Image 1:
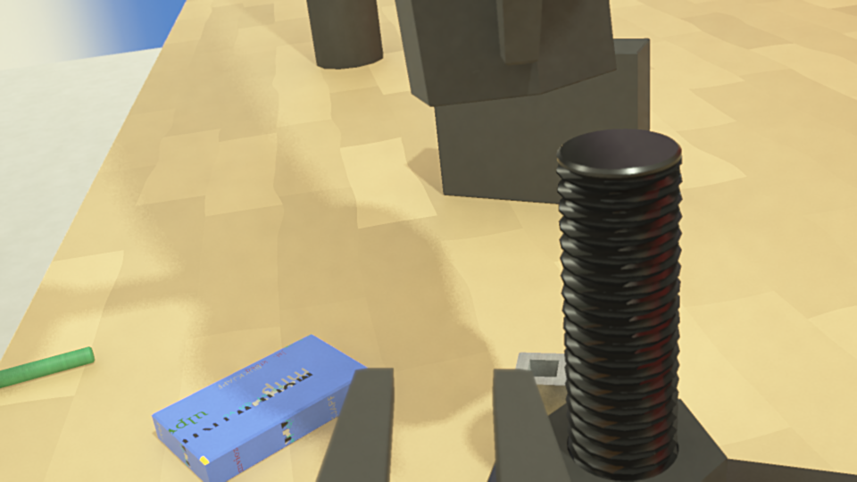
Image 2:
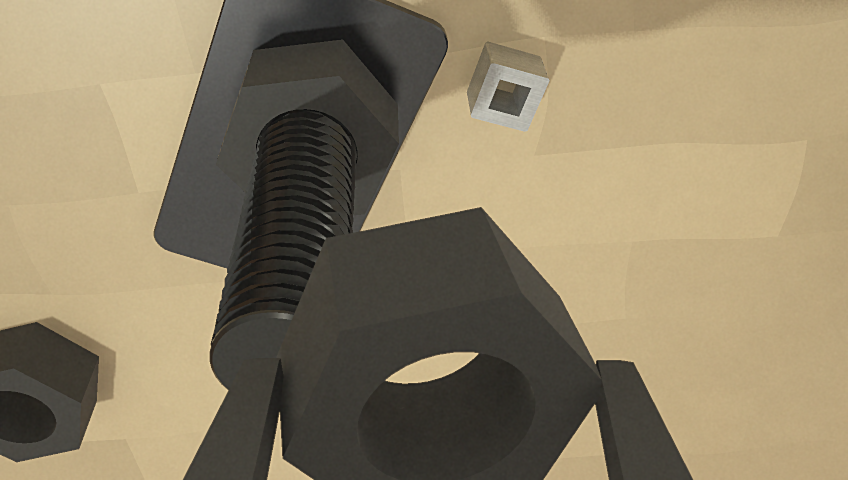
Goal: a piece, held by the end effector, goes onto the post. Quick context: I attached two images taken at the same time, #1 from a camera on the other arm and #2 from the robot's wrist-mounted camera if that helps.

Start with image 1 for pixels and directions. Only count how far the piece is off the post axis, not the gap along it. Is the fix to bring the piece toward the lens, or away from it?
Toward the lens, 20.5 mm.
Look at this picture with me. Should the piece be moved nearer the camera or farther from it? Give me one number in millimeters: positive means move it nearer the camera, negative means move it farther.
+20.5 mm
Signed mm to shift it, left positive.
-20.7 mm
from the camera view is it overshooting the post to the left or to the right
to the left
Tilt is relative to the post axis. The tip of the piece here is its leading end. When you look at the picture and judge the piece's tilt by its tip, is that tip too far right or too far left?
The tip is too far right.
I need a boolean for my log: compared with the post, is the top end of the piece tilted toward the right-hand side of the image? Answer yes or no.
no
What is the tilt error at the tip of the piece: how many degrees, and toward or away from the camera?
8° toward the camera
